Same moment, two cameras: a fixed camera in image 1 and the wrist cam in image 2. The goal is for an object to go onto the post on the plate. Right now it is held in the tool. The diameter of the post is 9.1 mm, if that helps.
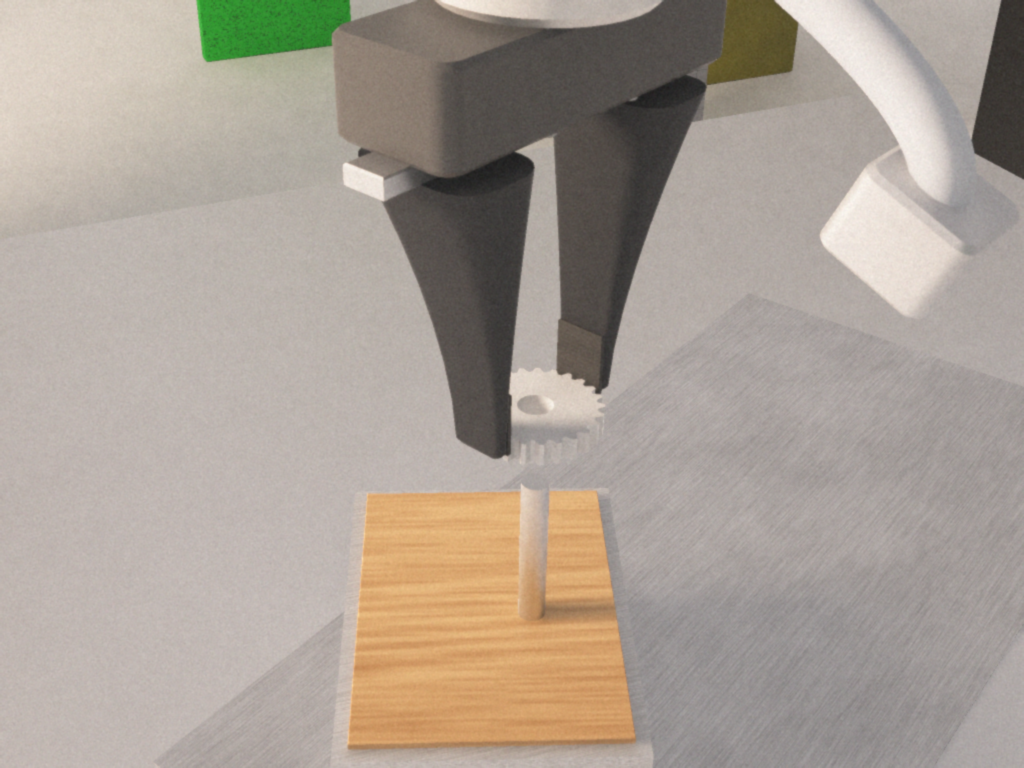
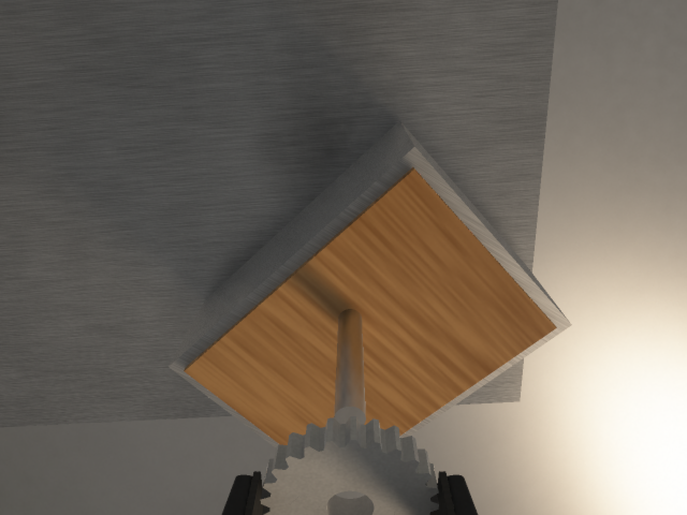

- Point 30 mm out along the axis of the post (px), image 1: (538, 401)
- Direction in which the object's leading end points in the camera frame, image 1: [-0.02, 0.84, 0.54]
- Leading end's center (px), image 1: (534, 424)
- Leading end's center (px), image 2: (350, 482)
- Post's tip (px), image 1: (535, 481)
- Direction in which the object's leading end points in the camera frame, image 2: [0.01, -0.41, 0.91]
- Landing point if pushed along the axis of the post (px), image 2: (350, 421)
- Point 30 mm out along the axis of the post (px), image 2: (349, 510)

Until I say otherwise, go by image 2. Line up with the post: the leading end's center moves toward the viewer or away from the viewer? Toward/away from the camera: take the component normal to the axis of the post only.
Toward
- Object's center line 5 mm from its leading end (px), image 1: (535, 410)
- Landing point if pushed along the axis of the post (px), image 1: (533, 480)
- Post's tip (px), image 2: (349, 418)
